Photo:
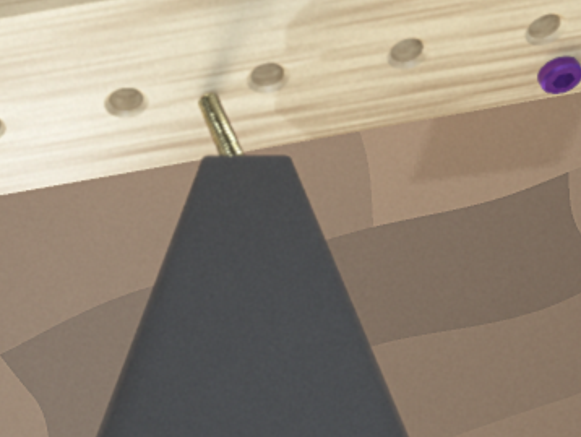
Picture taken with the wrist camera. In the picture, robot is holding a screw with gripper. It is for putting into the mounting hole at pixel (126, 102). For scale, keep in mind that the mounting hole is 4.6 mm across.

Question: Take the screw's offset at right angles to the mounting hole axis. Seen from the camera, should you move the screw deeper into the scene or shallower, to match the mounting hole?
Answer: Shallower
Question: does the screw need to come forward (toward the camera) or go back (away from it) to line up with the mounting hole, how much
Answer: forward, 1 mm
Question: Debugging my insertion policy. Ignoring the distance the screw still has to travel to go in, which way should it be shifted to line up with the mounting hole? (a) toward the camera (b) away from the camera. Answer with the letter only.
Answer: a
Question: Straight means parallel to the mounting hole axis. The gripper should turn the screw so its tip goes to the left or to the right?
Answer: So the tip goes to the right.
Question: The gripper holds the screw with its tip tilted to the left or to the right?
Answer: The tip is tilted to the left.
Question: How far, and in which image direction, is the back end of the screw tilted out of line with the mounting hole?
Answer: 11° to the right
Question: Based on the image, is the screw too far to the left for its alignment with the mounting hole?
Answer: No
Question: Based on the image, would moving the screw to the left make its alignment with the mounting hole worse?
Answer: No
